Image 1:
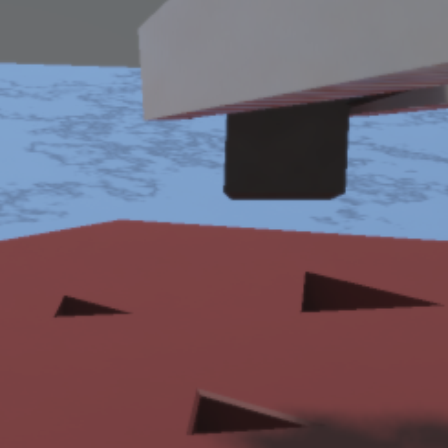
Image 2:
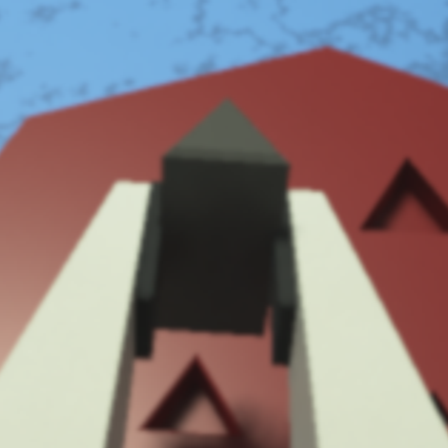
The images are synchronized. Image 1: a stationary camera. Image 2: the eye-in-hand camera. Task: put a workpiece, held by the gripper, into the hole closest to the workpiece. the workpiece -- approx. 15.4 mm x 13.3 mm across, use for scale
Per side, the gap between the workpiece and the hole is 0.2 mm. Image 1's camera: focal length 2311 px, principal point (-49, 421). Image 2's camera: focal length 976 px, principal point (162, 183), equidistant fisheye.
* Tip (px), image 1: (265, 198)
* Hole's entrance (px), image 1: (236, 415)
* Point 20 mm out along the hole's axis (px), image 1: (253, 247)
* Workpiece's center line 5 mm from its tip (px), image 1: (267, 153)
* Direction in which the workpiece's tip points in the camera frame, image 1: [-0.02, 0.99, 0.15]
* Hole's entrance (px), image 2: (193, 405)
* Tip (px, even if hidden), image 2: (209, 314)
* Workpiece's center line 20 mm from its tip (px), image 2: (220, 208)
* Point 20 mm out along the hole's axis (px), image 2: (196, 342)
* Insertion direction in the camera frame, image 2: [0.00, 0.65, 0.76]
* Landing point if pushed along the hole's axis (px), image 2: (204, 398)
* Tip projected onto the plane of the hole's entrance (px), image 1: (243, 411)
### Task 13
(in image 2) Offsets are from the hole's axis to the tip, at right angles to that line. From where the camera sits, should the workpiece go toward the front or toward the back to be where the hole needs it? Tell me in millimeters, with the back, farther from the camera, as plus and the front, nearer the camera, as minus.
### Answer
-1.4 mm
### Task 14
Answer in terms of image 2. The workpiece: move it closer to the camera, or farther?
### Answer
Closer
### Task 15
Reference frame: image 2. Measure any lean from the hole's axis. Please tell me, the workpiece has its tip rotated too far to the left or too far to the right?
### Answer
Too far to the left.
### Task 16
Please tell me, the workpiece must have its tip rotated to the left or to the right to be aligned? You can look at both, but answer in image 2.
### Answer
To the right.
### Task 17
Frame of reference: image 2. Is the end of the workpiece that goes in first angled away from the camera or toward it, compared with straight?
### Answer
toward
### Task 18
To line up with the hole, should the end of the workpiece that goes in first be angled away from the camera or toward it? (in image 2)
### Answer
away
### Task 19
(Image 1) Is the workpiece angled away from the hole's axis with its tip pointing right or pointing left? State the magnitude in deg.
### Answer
3° right
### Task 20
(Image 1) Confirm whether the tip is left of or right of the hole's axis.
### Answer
Right
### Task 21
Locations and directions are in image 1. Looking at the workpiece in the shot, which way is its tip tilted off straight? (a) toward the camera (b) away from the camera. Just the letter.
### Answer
a
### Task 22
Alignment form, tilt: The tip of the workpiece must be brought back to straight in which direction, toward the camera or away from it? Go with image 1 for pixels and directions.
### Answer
The tip must be brought back 10° away from the camera.
